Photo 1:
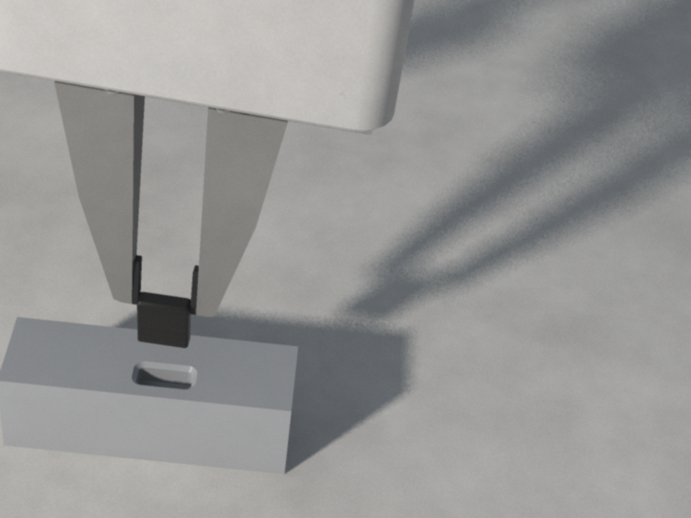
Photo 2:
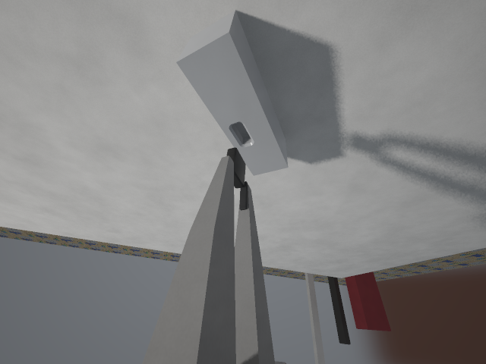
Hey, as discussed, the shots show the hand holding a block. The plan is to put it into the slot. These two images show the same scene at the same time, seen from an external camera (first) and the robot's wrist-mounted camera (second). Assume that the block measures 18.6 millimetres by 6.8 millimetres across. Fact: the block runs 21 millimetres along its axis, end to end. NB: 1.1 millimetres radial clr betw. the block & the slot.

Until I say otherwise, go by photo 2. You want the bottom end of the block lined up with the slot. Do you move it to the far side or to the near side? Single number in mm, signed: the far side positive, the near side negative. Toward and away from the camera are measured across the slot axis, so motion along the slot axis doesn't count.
-1
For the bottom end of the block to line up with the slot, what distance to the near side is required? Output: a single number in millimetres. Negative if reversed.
1
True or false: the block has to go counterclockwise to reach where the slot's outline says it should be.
True.
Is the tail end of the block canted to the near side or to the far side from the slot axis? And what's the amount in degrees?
1 degree to the near side
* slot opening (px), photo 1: (164, 375)
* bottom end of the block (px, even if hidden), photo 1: (164, 339)
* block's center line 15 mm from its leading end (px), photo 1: (163, 311)
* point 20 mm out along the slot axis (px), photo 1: (165, 338)
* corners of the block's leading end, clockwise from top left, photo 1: (142, 331), (188, 338), (185, 348), (139, 341)
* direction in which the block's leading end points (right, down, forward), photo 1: [-0.08, 0.73, 0.68]
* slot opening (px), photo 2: (241, 135)
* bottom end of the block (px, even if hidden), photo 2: (237, 156)
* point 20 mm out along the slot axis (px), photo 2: (240, 154)
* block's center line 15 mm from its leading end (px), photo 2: (235, 173)
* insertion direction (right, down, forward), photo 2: [0.06, -0.81, 0.59]
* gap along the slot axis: 21 mm
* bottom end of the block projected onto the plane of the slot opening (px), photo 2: (239, 136)
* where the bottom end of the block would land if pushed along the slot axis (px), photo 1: (163, 379)
